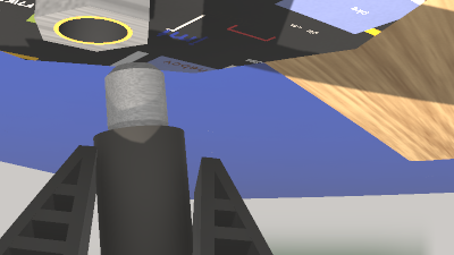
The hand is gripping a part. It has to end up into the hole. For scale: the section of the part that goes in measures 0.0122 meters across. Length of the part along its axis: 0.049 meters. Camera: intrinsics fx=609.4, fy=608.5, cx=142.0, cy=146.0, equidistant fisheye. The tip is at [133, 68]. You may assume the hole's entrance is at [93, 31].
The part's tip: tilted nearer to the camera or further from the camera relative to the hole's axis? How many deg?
Further, 1 deg
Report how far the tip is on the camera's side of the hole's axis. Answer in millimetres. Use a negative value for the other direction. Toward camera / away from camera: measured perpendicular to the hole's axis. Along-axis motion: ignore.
-15.0
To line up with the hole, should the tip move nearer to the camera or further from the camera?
Nearer
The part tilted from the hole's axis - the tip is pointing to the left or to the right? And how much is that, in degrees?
Left, 7 deg
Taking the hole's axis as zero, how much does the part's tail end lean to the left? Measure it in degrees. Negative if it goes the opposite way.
-7
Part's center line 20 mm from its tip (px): [140, 165]
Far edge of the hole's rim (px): [93, 42]
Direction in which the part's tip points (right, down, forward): [-0.07, -0.98, 0.18]
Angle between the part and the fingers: 30 deg
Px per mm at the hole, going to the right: 5.5
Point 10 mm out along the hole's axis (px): [89, 83]
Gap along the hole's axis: 2.1 mm
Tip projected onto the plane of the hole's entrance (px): [134, 59]
